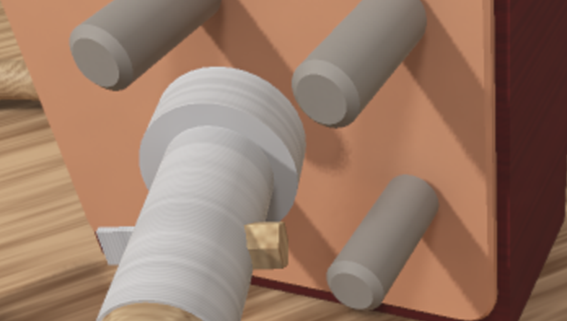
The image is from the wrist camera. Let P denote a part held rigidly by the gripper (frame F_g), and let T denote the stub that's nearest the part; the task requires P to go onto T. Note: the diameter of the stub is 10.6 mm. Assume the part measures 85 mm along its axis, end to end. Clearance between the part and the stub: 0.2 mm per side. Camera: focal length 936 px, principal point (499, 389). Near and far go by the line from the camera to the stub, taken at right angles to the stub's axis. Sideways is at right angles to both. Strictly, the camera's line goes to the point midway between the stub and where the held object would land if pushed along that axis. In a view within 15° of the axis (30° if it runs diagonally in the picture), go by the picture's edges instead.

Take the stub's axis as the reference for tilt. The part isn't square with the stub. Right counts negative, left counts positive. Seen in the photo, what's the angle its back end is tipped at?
-13°
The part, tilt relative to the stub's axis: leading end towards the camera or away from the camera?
away
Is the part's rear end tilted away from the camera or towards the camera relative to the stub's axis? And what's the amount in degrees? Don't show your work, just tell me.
towards, 14 deg
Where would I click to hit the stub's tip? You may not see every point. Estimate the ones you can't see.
(321, 99)
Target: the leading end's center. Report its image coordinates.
(232, 134)
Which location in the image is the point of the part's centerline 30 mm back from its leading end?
(186, 275)
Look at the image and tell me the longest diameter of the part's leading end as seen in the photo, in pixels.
155 px
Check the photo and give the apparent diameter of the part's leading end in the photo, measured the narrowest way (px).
123 px
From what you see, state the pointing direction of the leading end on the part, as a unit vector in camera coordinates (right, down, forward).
[-0.03, -0.71, 0.70]
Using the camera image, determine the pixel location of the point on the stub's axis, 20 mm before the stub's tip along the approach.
(254, 174)
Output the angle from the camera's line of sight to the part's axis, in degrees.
33 deg
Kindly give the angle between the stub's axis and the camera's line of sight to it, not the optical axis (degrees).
40 deg
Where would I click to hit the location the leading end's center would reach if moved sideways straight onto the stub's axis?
(277, 149)
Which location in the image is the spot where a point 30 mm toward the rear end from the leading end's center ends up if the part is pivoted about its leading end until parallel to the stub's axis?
(101, 269)
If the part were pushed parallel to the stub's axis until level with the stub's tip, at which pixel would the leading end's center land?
(278, 86)
